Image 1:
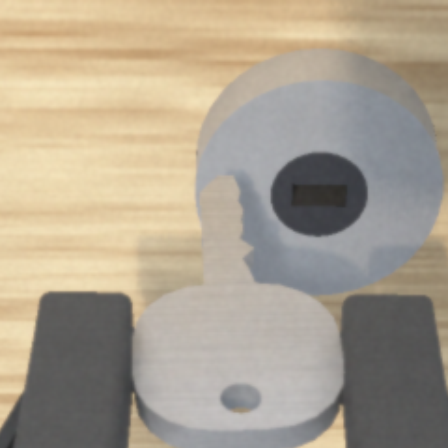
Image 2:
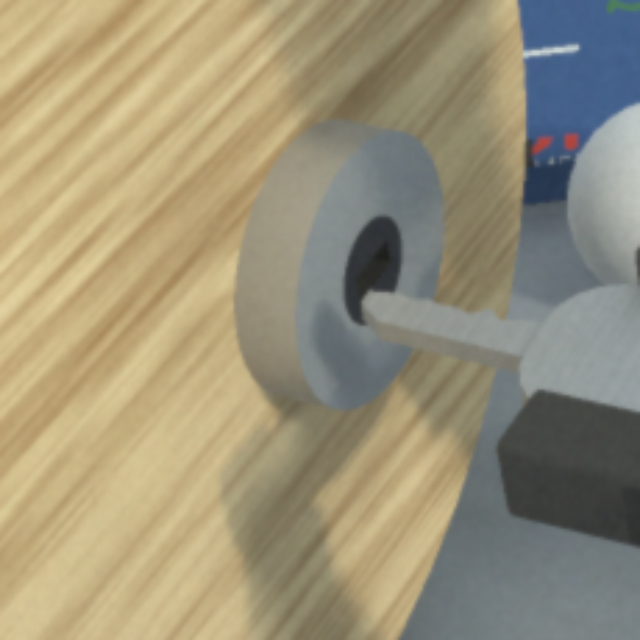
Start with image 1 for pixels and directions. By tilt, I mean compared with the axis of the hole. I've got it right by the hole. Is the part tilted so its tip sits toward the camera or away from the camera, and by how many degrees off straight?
Tip toward the camera, 4°

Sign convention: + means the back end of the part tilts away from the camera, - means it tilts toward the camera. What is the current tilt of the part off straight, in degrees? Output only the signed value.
+4

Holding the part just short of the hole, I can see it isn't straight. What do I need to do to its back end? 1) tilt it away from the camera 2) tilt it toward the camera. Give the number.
2

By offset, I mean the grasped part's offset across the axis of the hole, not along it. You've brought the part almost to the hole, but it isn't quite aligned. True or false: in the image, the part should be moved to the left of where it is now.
False

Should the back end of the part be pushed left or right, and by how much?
Left, 3°

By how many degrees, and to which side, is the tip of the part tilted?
3° to the left

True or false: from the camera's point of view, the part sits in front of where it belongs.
True
